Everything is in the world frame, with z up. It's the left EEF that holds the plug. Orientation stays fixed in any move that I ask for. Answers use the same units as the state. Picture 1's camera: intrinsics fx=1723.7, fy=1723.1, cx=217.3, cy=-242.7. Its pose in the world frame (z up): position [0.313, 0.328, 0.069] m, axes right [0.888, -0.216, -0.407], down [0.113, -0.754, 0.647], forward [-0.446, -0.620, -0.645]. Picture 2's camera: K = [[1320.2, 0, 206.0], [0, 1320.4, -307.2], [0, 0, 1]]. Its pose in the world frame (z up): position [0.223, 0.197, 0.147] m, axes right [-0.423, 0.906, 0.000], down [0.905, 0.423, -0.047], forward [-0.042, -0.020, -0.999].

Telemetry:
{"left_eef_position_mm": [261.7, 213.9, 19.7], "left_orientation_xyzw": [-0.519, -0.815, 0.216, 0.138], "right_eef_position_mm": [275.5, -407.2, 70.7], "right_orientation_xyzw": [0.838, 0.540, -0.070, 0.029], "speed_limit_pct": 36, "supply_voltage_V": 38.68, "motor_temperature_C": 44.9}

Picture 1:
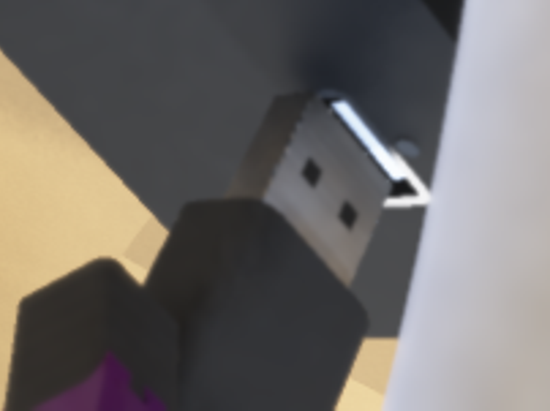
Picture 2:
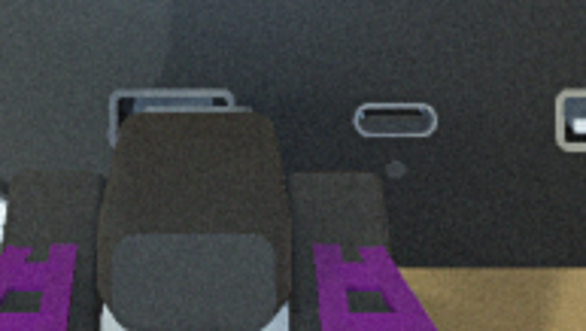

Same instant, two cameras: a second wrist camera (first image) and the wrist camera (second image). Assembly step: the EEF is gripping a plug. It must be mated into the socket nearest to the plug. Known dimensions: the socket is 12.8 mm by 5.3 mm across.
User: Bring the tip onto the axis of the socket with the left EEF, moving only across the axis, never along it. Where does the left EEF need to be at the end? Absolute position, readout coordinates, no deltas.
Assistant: [262.7, 211.1, 19.7]

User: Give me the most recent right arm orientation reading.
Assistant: [0.838, 0.540, -0.070, 0.029]
